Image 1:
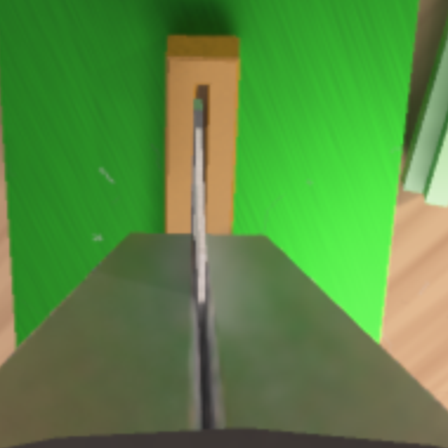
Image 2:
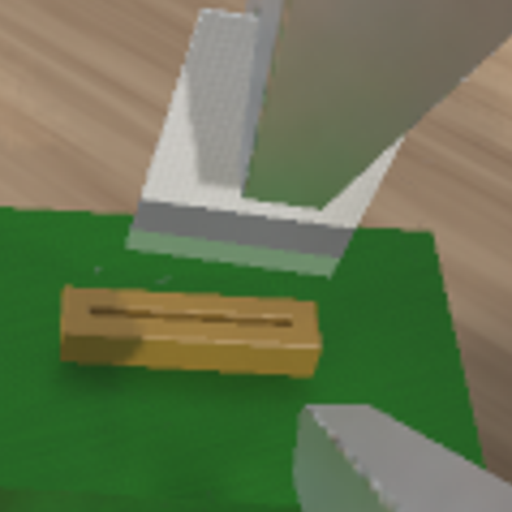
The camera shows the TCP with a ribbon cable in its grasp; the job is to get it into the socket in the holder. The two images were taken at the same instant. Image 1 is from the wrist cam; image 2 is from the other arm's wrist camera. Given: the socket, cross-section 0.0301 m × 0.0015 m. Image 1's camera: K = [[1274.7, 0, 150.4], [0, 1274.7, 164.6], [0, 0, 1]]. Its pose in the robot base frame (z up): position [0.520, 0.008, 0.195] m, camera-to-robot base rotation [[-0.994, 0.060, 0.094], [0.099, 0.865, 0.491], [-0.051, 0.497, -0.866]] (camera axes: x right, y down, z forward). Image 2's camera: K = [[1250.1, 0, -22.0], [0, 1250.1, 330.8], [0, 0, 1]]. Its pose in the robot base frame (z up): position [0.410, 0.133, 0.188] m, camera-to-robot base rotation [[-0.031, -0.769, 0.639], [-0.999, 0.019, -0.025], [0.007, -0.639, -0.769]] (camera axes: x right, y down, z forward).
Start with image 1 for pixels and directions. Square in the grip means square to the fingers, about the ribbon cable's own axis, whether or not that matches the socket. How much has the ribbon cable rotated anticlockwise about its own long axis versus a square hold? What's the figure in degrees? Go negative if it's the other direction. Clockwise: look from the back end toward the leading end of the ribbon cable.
0.0
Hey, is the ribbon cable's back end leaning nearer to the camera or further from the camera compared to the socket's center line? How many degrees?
6.6° nearer
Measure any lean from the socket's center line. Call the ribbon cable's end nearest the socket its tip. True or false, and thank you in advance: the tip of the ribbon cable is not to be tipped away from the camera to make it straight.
True
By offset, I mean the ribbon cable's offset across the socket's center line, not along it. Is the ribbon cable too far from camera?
No
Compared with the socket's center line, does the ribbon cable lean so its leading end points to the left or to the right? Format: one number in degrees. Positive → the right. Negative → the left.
-1.5
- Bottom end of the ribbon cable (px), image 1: (195, 208)
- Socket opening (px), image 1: (199, 185)
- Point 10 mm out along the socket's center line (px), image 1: (198, 225)
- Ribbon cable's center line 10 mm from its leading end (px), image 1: (195, 244)
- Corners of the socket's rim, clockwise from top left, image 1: (196, 85), (208, 86), (202, 277), (191, 276)
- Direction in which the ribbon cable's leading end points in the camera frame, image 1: [0.02, -0.39, 0.92]
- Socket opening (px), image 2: (190, 315)
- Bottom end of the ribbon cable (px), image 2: (228, 260)
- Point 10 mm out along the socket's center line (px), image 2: (200, 270)
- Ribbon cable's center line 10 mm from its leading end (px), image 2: (248, 212)
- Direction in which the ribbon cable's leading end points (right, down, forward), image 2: [-0.12, 0.61, 0.79]
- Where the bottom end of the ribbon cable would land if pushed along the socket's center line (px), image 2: (215, 314)
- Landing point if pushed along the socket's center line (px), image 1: (196, 161)
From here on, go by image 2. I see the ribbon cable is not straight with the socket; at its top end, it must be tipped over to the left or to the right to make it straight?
It must be tipped to the left.
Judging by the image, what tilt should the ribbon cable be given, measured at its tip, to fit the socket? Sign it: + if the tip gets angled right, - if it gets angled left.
6.8°
